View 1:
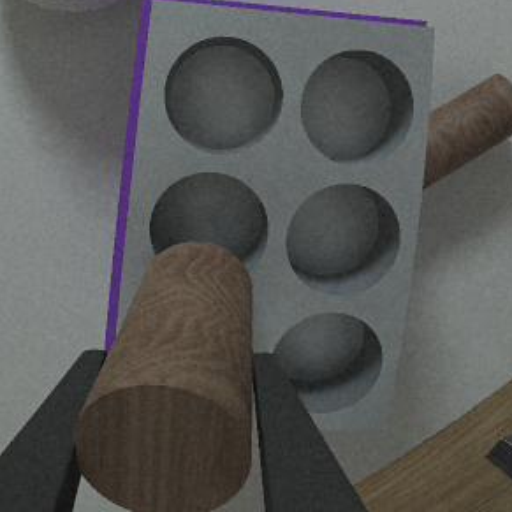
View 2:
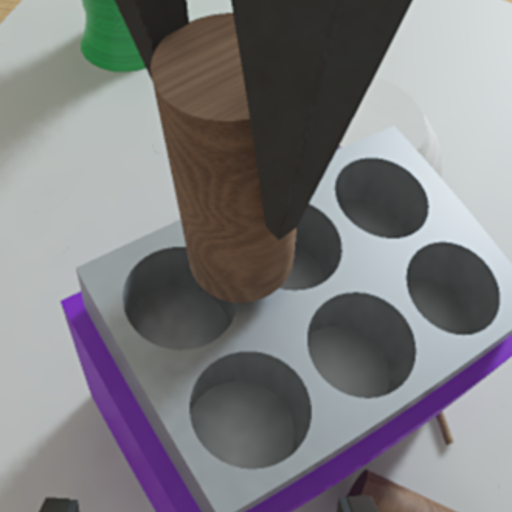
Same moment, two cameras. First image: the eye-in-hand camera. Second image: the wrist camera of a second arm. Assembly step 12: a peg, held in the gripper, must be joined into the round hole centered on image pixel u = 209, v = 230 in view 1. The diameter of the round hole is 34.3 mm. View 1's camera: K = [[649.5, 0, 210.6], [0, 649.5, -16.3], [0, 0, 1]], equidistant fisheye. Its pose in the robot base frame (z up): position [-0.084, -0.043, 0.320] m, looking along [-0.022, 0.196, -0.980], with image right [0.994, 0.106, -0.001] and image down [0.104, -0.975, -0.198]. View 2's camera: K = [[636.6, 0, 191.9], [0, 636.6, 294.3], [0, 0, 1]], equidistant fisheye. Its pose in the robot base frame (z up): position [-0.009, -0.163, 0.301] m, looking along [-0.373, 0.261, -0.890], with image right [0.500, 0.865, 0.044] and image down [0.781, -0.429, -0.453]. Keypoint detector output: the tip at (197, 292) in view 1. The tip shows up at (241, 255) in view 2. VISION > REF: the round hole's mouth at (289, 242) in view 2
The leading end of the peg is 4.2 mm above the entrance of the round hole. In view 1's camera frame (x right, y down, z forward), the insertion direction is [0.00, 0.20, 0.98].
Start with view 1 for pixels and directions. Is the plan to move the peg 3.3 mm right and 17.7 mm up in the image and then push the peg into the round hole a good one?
No. Tilt the peg's back end 3° right and 7° up in the image, pivoting on its tip. Then make that move, and push it straight in.
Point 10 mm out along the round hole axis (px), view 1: (208, 236)
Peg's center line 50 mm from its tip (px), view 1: (178, 378)
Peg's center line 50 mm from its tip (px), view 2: (235, 151)
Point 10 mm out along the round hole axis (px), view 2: (295, 224)
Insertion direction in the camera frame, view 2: [-0.04, 0.45, 0.89]
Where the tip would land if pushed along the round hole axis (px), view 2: (239, 262)
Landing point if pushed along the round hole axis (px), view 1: (197, 288)
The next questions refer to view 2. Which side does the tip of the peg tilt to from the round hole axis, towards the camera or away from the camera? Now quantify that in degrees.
Away, 4°
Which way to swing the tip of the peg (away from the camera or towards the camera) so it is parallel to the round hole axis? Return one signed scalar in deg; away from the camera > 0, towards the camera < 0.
-4
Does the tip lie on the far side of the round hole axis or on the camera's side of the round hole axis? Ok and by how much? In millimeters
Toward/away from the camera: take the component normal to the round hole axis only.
Camera's side, 12.1 mm
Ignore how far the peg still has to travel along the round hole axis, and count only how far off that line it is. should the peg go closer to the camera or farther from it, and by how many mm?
farther from the camera, 12.1 mm
